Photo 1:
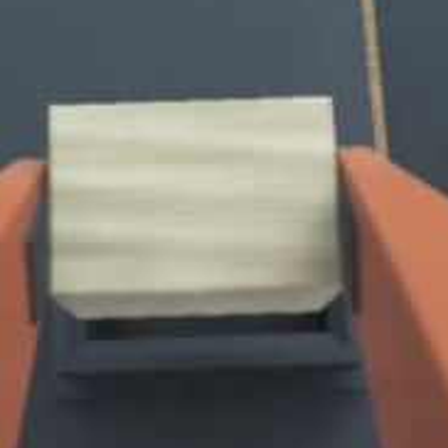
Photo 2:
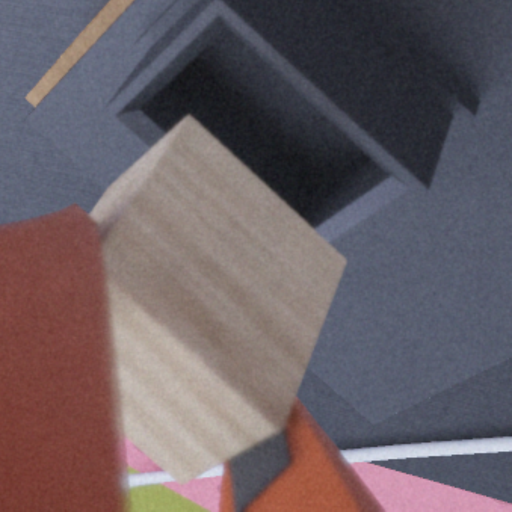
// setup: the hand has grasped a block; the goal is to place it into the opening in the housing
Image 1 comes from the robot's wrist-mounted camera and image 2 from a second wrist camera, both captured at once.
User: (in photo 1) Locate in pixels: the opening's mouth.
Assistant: (202, 248)
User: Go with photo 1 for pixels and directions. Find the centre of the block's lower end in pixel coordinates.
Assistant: (195, 235)
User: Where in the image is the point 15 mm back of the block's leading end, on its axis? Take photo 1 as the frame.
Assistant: (194, 215)
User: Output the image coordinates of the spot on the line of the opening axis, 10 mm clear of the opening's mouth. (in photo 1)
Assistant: (200, 234)
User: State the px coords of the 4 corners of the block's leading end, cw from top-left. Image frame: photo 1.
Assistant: (78, 162), (308, 155), (318, 311), (79, 318)
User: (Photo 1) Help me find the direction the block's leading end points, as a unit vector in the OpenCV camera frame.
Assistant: [0.03, 0.32, 0.95]
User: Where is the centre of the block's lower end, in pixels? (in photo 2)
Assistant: (225, 221)
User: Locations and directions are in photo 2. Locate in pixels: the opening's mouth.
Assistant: (256, 150)
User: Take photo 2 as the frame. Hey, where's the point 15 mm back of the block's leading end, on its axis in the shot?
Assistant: (181, 301)
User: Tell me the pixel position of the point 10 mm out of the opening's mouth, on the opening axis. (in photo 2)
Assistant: (231, 196)
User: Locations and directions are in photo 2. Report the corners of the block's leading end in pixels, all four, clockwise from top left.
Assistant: (109, 186), (189, 113), (347, 258), (256, 319)
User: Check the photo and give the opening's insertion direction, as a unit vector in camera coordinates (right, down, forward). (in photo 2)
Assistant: [0.39, -0.56, 0.73]
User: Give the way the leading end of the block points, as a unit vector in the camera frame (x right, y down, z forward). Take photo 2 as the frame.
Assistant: [0.37, -0.53, 0.76]
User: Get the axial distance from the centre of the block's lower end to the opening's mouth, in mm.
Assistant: 15.2
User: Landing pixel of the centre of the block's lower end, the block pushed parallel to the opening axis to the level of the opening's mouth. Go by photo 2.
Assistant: (263, 149)
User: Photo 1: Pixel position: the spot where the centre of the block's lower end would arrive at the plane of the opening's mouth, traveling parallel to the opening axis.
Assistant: (199, 257)
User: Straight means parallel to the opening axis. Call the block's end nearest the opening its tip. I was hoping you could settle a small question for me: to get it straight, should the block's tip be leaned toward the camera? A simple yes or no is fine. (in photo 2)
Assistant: Yes
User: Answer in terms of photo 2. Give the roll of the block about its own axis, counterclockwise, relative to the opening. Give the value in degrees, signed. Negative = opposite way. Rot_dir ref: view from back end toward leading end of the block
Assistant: 0
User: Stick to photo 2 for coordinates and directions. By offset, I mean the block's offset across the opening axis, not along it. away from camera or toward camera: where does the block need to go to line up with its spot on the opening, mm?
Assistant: away from camera, 0.8 mm
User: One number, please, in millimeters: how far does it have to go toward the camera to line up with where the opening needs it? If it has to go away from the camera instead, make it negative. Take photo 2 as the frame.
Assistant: -0.8 mm
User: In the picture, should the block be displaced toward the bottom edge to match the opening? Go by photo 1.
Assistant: No
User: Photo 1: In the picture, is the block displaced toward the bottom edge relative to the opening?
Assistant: Yes
